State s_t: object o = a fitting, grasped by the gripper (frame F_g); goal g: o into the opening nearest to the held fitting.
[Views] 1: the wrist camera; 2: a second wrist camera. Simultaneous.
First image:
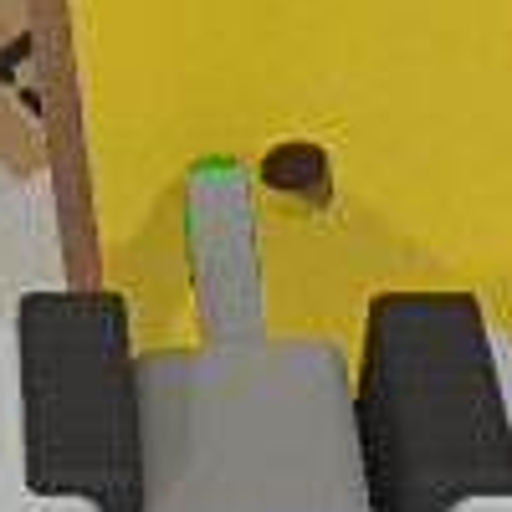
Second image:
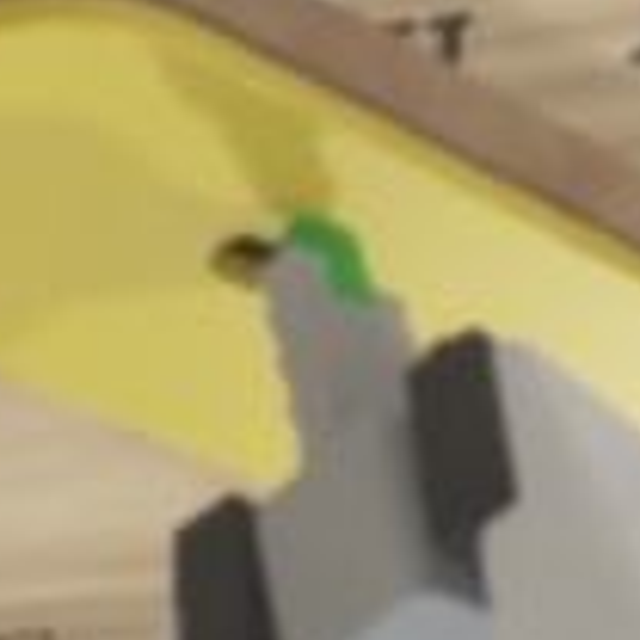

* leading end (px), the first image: (215, 190)
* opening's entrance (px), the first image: (296, 181)
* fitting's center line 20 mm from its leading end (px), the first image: (235, 381)
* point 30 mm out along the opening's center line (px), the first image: (357, 478)
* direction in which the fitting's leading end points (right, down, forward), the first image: [0.05, -0.51, 0.86]
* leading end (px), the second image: (318, 241)
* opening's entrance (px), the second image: (252, 264)
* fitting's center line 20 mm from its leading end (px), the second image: (372, 444)
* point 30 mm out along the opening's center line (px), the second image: (316, 588)
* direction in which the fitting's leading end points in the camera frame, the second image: [-0.11, -0.63, 0.77]
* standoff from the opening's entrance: 0.0019 m
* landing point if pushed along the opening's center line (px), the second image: (314, 223)
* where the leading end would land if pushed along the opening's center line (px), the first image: (212, 174)

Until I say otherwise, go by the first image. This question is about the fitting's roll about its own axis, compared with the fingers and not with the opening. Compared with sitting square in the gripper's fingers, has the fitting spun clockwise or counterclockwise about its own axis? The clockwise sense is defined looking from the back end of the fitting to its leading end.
counterclockwise

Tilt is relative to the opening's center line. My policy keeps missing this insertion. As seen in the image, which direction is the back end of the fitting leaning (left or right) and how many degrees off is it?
Left, 1.8 degrees

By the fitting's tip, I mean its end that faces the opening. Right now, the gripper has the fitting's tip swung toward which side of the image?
Right

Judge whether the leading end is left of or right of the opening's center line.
left

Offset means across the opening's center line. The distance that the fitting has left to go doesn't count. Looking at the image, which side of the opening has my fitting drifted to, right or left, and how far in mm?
Left, 5.6 mm

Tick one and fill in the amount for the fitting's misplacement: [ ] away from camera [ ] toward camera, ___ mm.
Toward camera, 1.8 mm

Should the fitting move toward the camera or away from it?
away
